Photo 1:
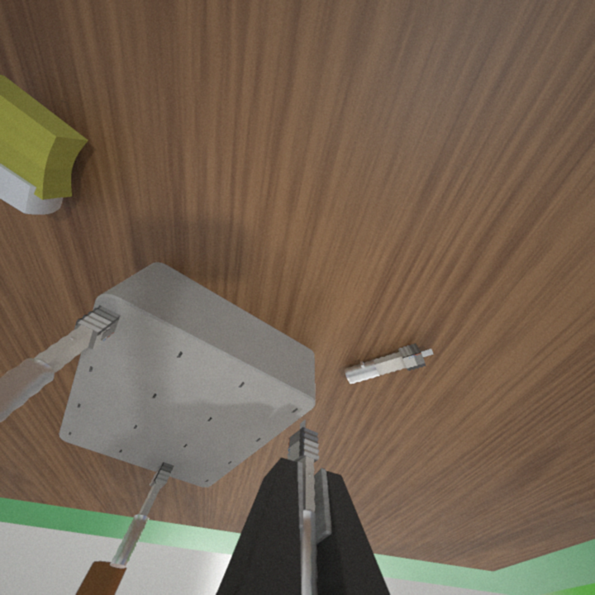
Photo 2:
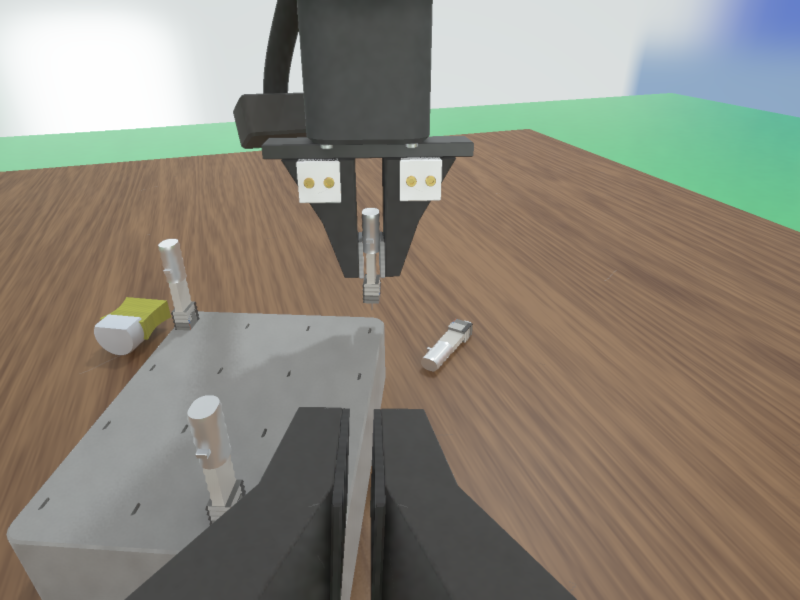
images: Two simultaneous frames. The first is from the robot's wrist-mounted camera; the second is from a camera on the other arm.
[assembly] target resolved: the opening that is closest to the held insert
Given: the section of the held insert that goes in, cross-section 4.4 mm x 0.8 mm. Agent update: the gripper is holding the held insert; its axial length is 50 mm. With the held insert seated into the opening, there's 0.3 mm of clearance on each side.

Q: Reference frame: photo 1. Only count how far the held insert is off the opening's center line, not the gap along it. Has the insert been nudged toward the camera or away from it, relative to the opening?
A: Toward it
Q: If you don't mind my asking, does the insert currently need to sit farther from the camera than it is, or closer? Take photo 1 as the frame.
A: farther
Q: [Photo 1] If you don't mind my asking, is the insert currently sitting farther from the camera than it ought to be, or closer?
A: closer
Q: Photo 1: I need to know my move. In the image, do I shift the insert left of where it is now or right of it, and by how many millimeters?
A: Left of it, 4 mm
